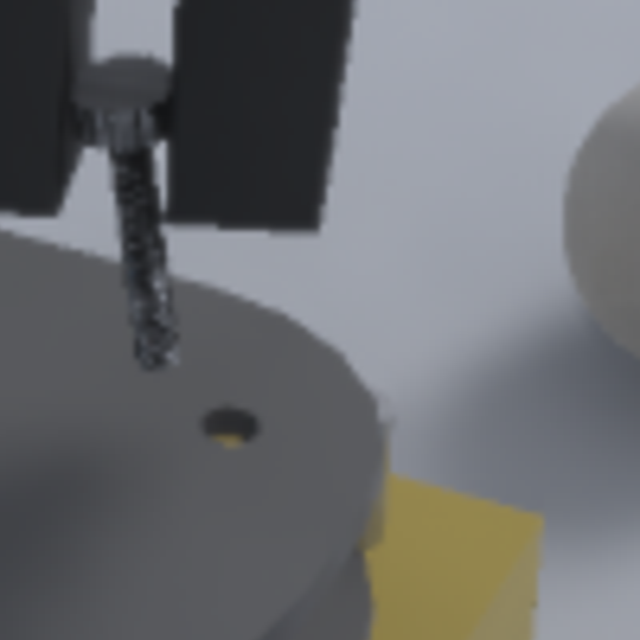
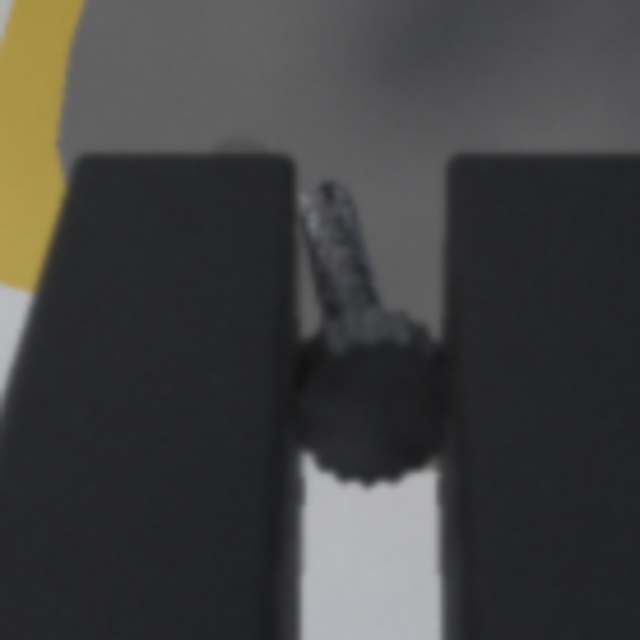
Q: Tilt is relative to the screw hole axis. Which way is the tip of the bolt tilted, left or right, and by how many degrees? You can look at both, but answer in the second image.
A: Left, 8 degrees
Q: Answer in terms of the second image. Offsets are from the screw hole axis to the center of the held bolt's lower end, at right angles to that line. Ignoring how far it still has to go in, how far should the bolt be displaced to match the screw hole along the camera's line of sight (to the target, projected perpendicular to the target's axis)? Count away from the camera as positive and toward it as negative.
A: +0.9 mm
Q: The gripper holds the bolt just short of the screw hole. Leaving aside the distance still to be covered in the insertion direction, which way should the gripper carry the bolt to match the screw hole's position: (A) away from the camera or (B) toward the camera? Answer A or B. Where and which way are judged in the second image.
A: A
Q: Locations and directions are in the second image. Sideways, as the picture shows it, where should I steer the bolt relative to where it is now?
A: Further left
